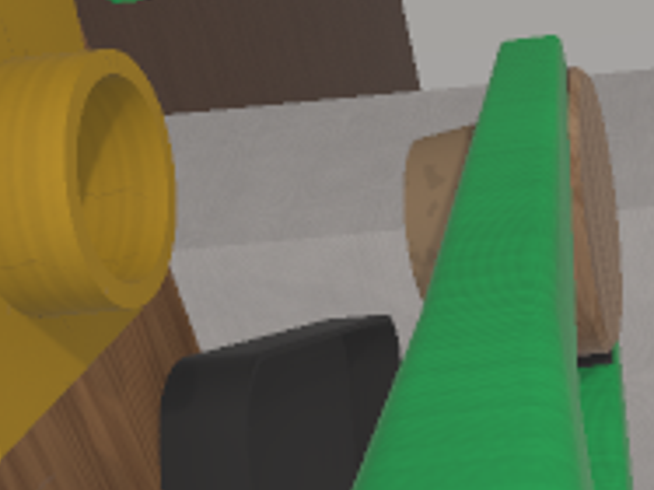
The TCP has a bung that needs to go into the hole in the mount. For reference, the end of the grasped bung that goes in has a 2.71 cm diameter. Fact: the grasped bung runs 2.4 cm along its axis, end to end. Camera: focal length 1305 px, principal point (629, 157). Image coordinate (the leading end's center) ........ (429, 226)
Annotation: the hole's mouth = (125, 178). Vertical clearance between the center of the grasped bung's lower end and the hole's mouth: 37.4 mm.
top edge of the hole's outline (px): (116, 73)
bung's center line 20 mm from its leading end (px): (575, 210)
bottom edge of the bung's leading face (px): (438, 314)
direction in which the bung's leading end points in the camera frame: [-0.99, 0.11, 0.09]
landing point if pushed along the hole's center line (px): (155, 251)
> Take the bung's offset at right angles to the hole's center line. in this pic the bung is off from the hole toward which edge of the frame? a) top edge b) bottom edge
b
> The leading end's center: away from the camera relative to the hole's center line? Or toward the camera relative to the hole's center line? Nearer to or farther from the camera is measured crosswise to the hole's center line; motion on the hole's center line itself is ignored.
away
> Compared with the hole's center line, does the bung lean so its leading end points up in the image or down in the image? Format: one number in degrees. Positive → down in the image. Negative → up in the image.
1
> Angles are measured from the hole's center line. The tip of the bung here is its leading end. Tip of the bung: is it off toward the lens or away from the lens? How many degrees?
Away from the lens, 3°
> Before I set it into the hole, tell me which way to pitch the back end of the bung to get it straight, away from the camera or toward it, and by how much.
Away from the camera by 3°
